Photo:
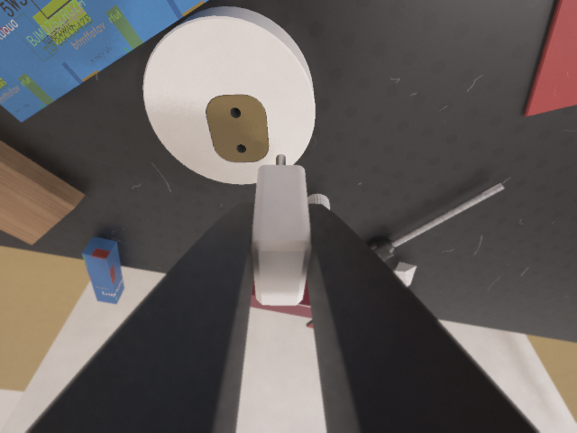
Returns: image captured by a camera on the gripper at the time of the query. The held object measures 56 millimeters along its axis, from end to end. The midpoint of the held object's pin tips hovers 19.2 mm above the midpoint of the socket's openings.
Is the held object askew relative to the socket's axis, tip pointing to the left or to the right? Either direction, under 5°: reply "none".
none
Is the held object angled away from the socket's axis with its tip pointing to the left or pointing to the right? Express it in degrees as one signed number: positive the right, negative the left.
-3
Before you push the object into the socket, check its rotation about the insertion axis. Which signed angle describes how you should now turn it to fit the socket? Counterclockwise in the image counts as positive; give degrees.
+4°
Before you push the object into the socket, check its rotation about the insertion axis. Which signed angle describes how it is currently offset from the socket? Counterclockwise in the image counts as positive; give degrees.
-4°
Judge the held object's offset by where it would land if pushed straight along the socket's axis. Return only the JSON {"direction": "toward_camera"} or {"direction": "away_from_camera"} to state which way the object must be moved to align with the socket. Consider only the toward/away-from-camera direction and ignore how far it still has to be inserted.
{"direction": "toward_camera"}
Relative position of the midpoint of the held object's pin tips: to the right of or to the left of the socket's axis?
Right
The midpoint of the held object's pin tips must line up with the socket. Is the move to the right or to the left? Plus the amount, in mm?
23 mm left
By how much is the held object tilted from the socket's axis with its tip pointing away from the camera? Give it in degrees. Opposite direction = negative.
-2
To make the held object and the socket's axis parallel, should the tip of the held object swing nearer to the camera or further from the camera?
Further
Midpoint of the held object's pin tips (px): (280, 174)
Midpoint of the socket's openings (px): (238, 131)
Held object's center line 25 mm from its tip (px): (280, 213)
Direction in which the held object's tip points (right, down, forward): [0.01, -0.74, 0.67]
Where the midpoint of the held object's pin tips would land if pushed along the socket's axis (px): (281, 151)
